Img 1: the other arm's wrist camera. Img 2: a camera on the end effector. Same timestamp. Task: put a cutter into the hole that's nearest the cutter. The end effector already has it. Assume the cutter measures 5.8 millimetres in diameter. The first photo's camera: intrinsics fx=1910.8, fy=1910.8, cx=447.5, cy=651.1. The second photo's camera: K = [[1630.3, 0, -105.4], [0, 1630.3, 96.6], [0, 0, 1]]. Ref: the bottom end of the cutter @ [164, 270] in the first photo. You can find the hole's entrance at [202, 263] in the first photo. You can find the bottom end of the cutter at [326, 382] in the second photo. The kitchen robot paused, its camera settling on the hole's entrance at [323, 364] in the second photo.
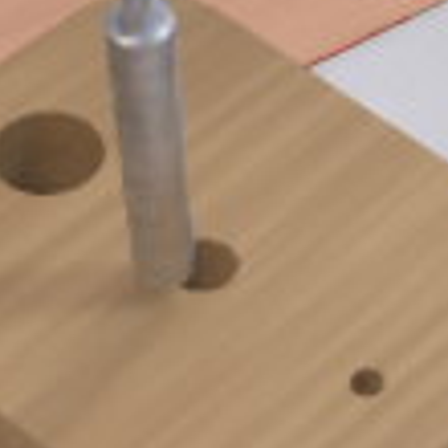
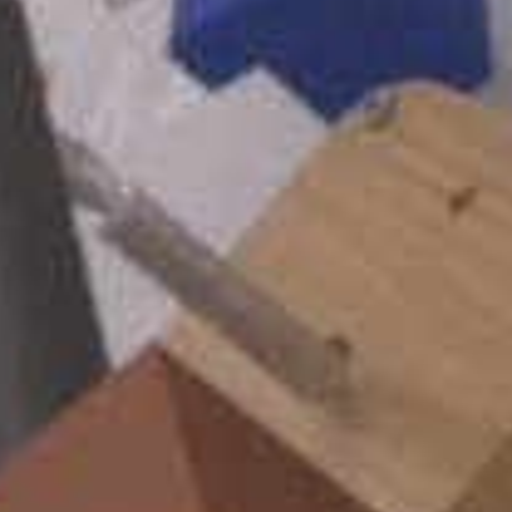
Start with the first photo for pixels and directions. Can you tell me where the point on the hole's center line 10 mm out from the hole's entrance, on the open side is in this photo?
[196, 189]
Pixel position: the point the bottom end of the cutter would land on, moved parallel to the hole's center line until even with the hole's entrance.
[165, 280]
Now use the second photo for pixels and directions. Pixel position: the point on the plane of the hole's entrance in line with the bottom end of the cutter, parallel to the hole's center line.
[335, 389]
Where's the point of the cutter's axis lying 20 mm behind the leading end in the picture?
[185, 267]
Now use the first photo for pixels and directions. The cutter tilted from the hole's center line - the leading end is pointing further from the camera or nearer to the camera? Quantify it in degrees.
0°
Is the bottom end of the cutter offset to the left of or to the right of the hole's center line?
Left
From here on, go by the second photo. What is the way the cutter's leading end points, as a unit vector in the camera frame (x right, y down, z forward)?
[0.74, 0.59, 0.34]
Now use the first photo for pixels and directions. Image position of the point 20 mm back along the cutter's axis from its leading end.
[147, 111]
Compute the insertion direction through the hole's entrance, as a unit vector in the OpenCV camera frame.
[-0.06, 0.51, 0.86]
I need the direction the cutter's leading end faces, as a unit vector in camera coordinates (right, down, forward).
[-0.06, 0.51, 0.86]
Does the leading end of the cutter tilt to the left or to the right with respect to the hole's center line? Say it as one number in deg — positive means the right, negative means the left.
0
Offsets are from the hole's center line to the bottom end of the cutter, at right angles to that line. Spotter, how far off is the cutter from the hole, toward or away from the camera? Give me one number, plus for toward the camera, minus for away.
+2 mm
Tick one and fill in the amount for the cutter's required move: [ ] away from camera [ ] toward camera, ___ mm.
Away from camera, 2 mm
